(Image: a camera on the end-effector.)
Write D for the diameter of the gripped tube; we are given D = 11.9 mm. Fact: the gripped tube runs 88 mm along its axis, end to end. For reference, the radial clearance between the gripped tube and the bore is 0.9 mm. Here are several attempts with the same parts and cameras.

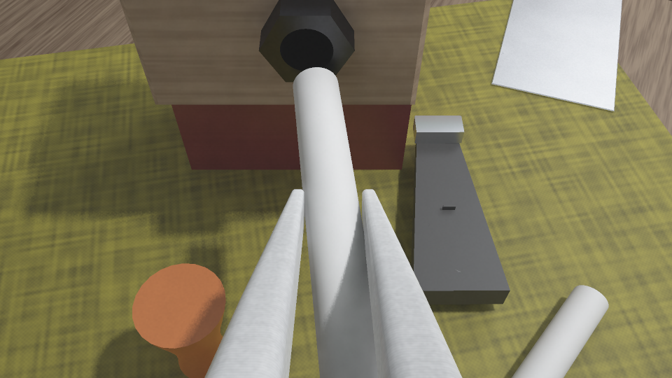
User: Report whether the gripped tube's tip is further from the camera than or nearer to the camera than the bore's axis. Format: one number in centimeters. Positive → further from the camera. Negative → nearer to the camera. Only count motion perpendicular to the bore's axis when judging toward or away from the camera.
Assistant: +0.8

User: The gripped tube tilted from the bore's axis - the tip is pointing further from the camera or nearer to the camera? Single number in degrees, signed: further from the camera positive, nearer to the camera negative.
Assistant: +4

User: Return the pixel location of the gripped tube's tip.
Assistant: [315, 85]

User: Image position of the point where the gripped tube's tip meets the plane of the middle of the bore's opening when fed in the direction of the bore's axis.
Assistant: [315, 74]

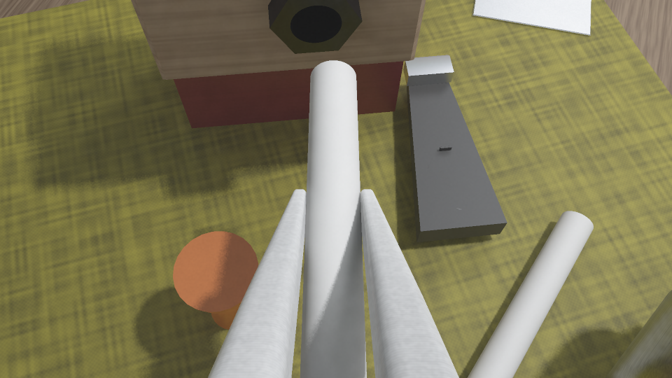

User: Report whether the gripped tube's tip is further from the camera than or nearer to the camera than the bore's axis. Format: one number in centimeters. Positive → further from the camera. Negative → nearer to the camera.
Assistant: +0.5

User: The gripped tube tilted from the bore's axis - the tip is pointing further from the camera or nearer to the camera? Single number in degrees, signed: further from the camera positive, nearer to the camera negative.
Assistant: +10

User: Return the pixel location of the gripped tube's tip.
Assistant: [333, 78]

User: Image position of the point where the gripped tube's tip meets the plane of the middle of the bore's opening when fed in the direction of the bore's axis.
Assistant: [327, 35]

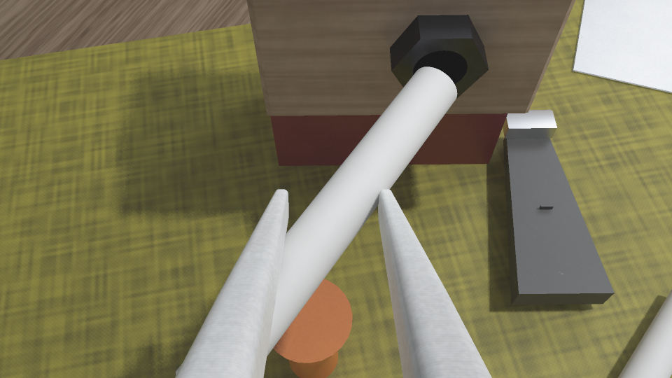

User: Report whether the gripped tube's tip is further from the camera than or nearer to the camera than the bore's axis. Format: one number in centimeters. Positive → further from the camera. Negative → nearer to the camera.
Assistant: -0.1

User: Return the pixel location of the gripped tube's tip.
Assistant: [435, 86]

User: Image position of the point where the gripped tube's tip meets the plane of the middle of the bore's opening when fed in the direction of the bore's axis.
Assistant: [433, 68]

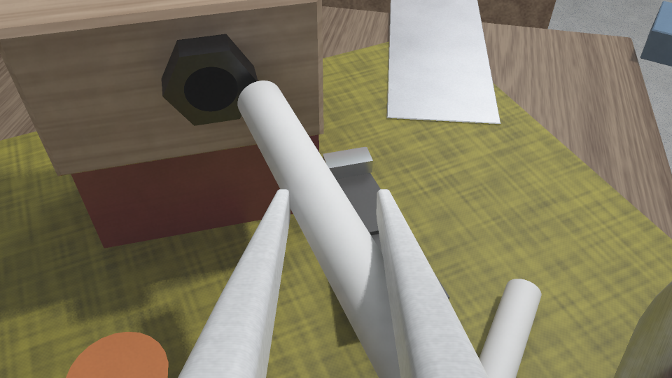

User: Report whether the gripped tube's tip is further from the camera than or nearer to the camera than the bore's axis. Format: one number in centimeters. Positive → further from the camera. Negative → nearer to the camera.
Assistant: +0.4

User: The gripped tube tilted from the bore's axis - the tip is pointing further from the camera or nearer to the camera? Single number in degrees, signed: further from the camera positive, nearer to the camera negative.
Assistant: -1

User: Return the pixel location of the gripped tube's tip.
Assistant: [259, 100]

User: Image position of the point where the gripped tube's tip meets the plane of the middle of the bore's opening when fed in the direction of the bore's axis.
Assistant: [258, 94]

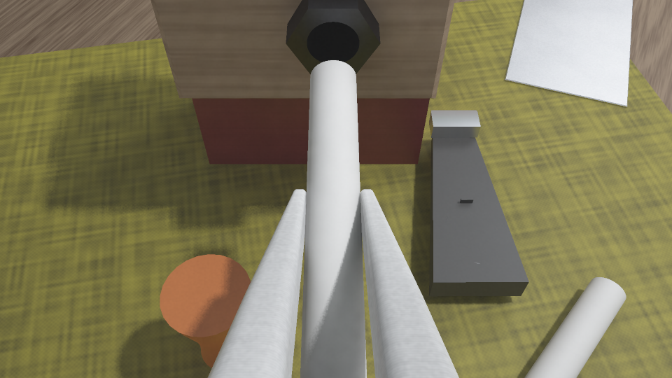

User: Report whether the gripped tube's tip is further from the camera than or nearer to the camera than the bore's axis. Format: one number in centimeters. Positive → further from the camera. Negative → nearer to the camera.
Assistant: +0.5

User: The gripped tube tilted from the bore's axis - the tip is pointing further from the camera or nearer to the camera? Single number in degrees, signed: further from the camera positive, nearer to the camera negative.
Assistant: 0

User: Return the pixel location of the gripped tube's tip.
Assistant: [333, 78]

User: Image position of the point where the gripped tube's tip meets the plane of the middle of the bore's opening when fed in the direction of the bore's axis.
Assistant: [333, 59]
